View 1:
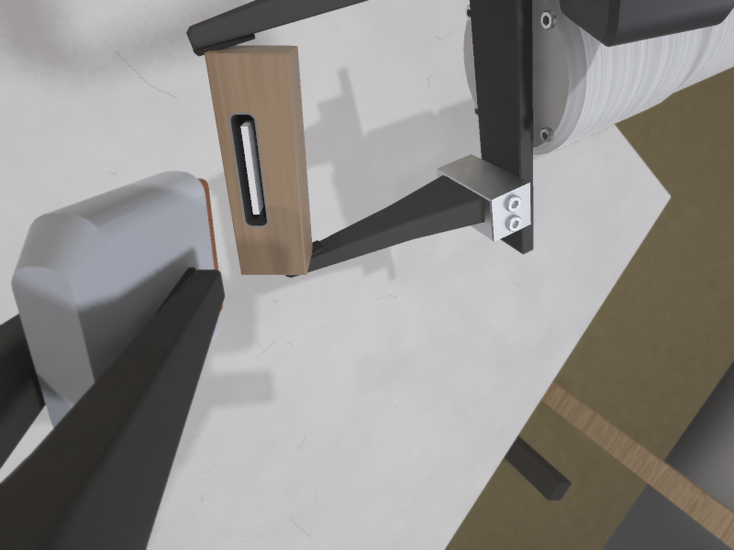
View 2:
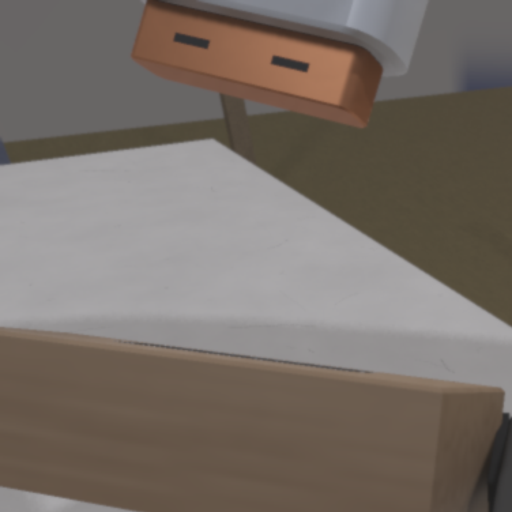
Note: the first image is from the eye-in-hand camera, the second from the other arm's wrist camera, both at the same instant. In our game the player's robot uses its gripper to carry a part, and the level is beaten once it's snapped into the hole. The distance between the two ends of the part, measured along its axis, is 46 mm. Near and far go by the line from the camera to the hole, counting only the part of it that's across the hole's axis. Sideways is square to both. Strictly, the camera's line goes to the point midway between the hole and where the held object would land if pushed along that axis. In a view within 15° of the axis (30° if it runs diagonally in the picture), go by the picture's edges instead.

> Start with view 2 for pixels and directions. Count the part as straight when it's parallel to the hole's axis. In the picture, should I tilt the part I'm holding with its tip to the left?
No
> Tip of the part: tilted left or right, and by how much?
Left by 10°
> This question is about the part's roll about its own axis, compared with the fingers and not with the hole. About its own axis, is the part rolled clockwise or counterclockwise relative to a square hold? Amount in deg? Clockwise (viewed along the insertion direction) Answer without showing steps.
0°
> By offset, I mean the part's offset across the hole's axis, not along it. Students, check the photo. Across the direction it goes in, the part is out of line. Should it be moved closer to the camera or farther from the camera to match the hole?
Closer
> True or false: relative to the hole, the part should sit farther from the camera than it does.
False
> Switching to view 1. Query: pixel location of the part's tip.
[203, 248]
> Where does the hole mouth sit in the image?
[249, 173]
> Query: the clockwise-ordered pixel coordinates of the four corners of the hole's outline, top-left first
[229, 114], [253, 114], [267, 225], [246, 225]
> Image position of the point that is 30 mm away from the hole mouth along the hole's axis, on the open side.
[217, 222]
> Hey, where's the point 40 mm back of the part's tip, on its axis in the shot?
[89, 339]
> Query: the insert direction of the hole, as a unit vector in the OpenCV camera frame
[0.01, -0.52, 0.85]
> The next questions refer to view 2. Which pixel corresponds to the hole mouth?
[244, 357]
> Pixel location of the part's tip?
[247, 93]
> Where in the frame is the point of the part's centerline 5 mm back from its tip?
[259, 52]
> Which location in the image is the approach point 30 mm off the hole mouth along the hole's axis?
[270, 91]
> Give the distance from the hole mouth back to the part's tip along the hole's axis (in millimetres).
31.1 mm
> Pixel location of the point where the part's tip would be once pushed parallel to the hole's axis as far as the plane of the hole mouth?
[222, 353]
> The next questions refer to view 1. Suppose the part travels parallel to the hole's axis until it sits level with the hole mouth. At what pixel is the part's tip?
[239, 193]
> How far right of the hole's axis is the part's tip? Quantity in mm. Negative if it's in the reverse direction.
-3.7
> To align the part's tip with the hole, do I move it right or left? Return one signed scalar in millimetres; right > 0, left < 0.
3.7
